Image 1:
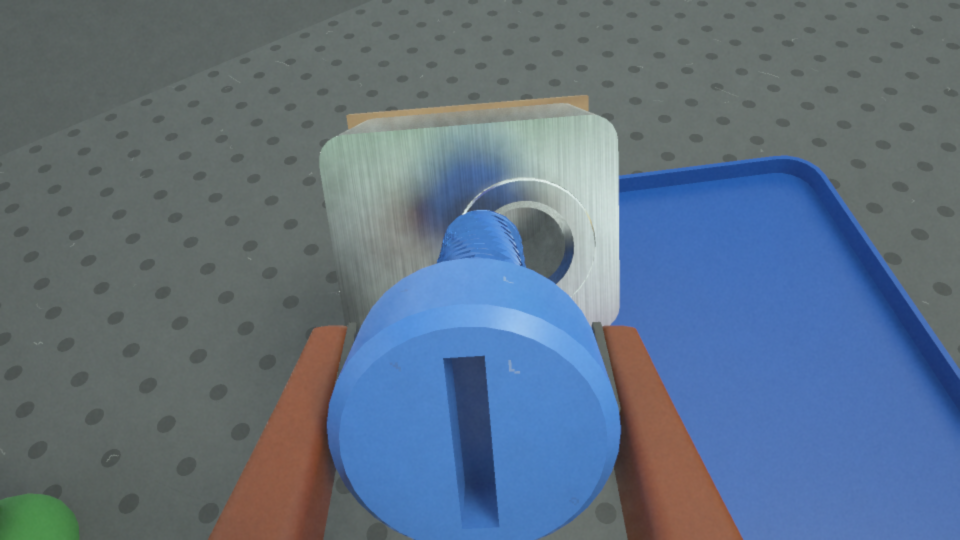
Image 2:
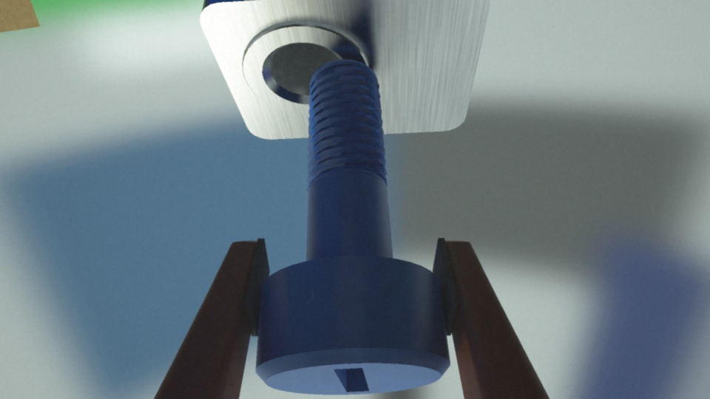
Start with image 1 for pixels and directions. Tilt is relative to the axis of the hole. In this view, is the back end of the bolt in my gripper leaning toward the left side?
Yes
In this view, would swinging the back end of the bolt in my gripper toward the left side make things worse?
Yes
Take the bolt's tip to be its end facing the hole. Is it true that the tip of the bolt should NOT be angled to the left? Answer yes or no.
no
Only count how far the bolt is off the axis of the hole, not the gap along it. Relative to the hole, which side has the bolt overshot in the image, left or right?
Left
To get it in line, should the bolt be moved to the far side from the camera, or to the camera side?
To the far side from the camera, 3 mm.
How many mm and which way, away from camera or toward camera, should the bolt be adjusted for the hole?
3 mm away from the camera.
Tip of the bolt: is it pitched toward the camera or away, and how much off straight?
Toward, 2°
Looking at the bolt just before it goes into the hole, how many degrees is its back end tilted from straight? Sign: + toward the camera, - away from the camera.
-2°
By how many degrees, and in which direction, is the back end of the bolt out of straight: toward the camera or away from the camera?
2°, away from the camera
